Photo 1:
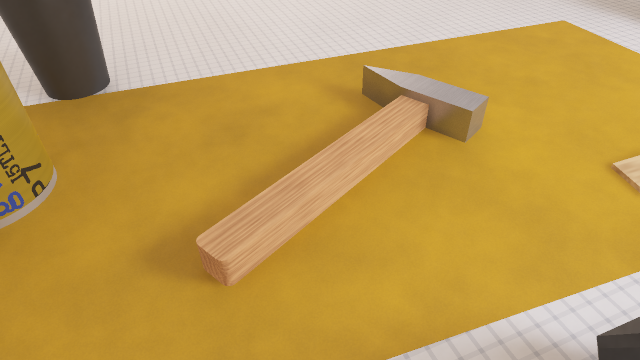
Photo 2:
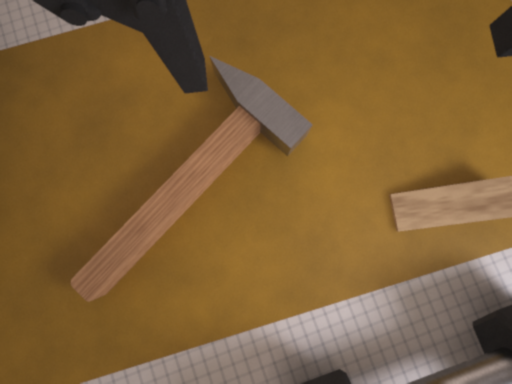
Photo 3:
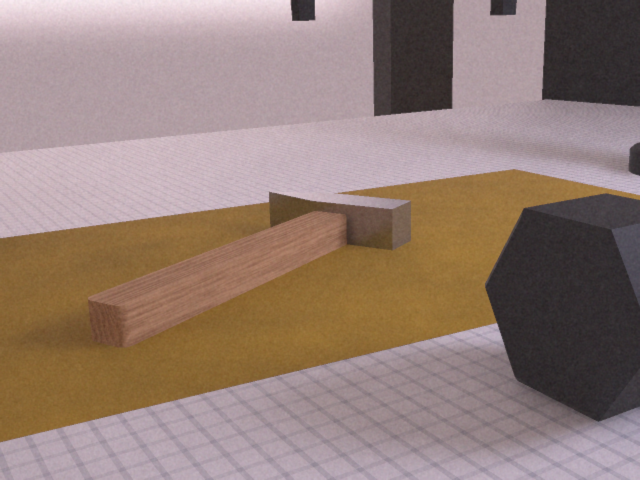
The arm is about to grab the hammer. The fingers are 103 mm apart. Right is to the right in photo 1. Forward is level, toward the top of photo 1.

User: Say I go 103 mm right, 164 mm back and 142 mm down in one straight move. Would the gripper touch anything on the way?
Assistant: Yes.
